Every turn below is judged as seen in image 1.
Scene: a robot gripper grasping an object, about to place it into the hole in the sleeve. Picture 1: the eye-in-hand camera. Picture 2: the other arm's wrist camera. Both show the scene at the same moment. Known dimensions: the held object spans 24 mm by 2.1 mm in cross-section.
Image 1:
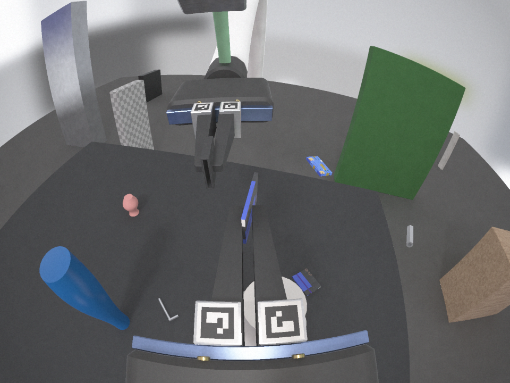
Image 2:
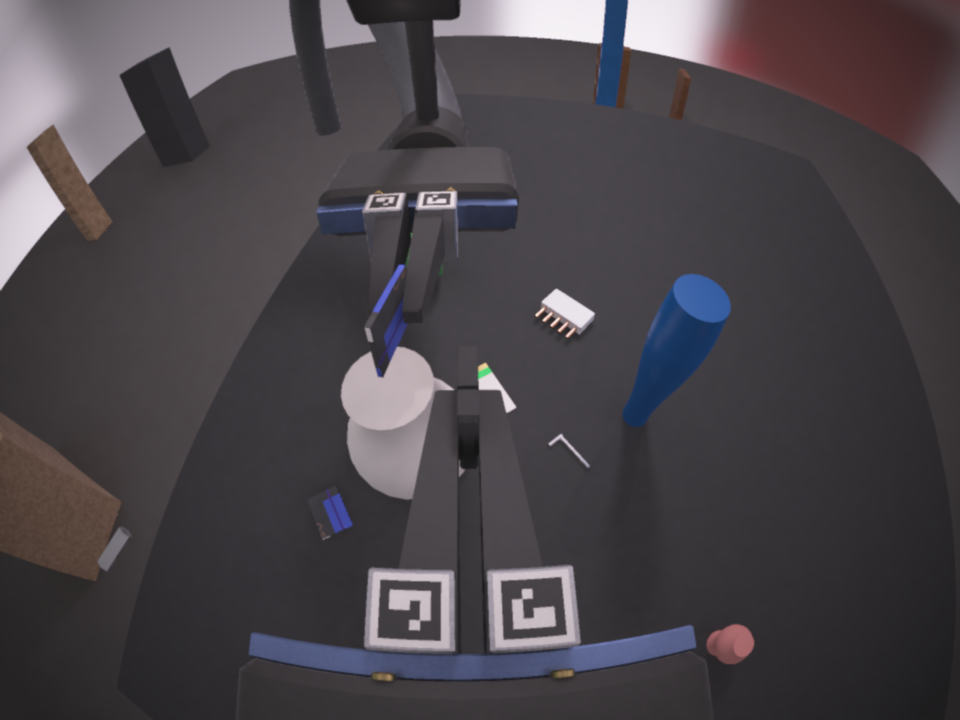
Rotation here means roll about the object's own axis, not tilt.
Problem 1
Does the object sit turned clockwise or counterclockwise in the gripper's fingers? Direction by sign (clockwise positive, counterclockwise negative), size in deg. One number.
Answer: 0
